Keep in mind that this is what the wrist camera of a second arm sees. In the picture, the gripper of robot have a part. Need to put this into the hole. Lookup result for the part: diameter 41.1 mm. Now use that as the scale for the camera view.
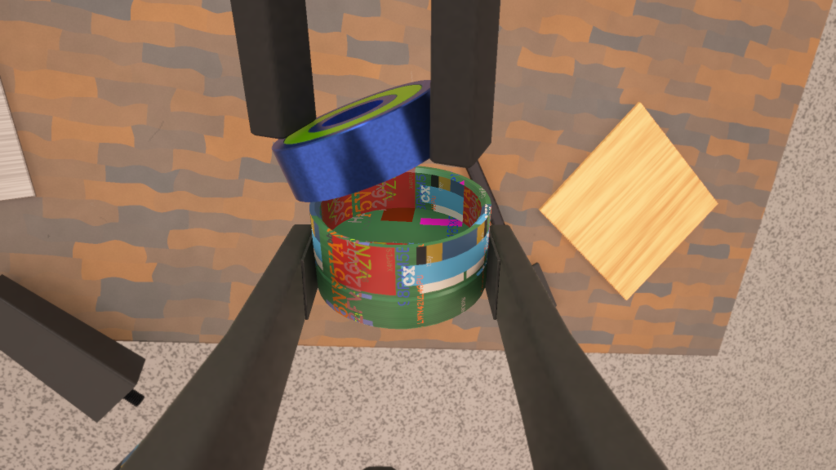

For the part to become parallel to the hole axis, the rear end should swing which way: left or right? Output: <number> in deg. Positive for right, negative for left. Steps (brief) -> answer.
Leading end at x=373, y=162
10 mm back along its center line: x=357, y=124
If it were straight, that would be at x=371, y=123
The difference has a component of 14.5 px left
At about 4.27 px/mm, that's 14.5 / 4.27 = 3.4 mm
Its rear end leans asin(3.4 / 10) = 20° that way, so its leading end points right
Final answer: 20
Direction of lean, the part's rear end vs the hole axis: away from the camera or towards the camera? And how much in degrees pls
9 degrees away
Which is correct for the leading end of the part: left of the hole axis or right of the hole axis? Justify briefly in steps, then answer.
Leading end at x=373, y=162, hole at x=400, y=201
Gap along the axis ≈ 12.6 mm
Pushed straight in, it lands at x=375, y=208
Its miss has a component of 25.6 px left
Scale that way ≈ 3.9 px/mm
Offset = 25.6 / 3.9 = 6.6 mm
Final answer: left
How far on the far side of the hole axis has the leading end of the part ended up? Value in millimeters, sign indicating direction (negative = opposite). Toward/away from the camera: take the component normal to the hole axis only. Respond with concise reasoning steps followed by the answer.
Leading end at x=373, y=162, hole at x=400, y=201
Gap along the axis ≈ 12.6 mm
Pushed straight in, it lands at x=375, y=208
Its miss has a component of 7.0 px towards the camera
Scale that way ≈ 1.77 px/mm
Offset = 7.0 / 1.77 = 4.0 mm
Final answer: -4.0
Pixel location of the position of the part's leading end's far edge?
x=377, y=143
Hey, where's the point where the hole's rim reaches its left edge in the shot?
x=319, y=203
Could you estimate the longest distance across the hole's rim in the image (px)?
161
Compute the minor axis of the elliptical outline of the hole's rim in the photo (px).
74
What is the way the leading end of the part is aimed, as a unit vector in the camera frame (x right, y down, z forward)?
[0.35, 0.86, 0.36]
